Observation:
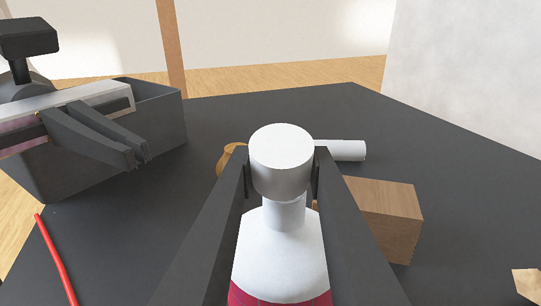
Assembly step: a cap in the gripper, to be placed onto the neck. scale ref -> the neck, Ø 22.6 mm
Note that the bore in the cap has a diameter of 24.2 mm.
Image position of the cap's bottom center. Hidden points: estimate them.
(280, 177)
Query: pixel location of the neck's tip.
(284, 190)
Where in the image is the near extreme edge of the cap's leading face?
(280, 201)
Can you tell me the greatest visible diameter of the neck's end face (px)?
43
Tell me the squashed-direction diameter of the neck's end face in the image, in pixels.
25
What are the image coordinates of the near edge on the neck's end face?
(284, 203)
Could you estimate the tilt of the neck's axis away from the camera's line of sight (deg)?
55
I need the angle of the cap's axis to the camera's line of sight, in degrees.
39
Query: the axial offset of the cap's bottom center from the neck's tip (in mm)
10
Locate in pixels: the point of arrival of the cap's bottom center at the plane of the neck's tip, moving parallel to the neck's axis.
(280, 195)
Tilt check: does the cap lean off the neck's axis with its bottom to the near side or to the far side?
Far side
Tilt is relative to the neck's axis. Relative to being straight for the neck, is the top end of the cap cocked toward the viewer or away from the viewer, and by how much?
Toward the viewer, 18°
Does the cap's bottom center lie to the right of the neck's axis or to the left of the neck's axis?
Left
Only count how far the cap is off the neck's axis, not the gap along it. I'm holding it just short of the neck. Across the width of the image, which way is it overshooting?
To the left.
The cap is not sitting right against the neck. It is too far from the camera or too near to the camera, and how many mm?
Too near to the camera, by 4 mm.
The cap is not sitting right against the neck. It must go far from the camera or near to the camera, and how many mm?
Far from the camera, by 4 mm.
